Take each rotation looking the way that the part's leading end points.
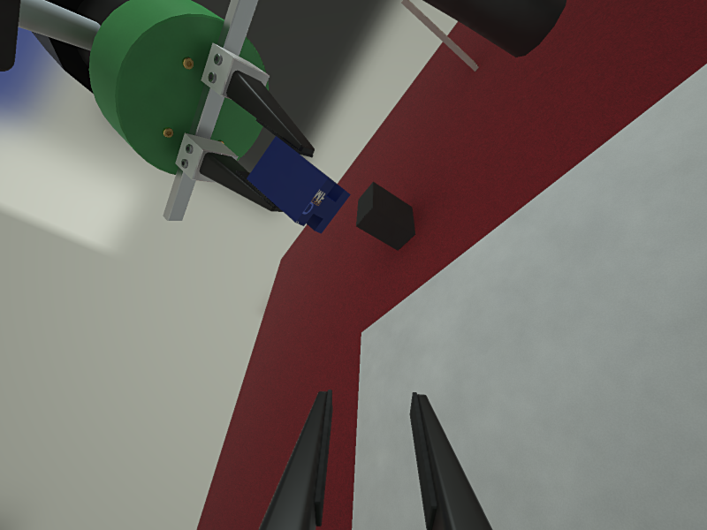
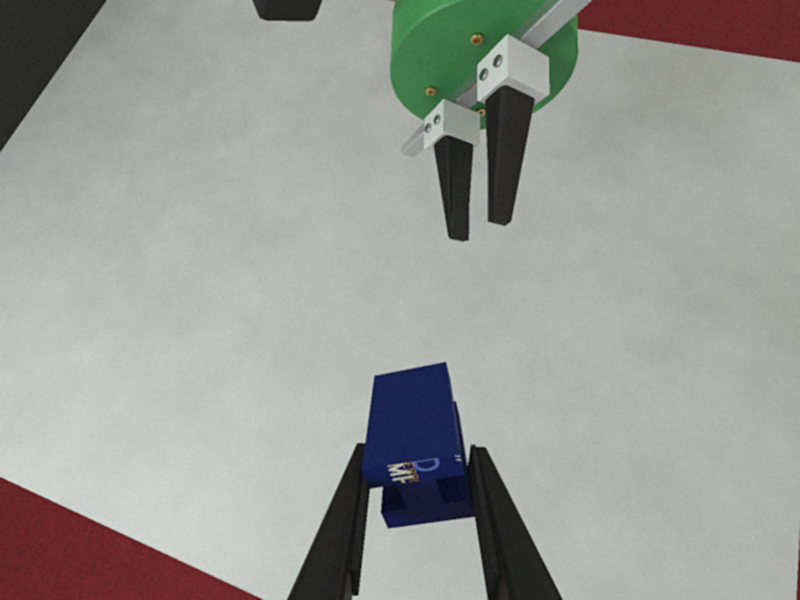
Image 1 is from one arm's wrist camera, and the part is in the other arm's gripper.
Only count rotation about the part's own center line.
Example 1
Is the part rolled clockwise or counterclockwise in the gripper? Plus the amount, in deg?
counterclockwise, 15°

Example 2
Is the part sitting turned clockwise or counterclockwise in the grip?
counterclockwise
